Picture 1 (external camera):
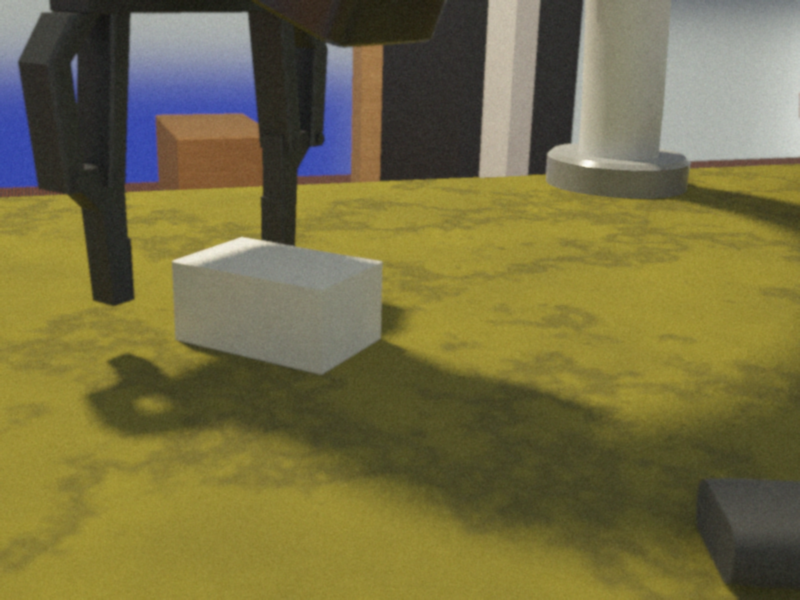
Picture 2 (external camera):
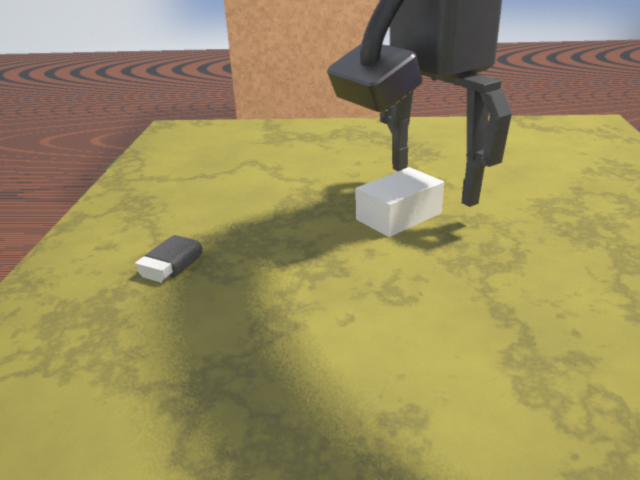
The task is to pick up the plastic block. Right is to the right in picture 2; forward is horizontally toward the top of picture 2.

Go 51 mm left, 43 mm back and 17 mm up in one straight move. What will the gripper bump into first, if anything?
Nothing
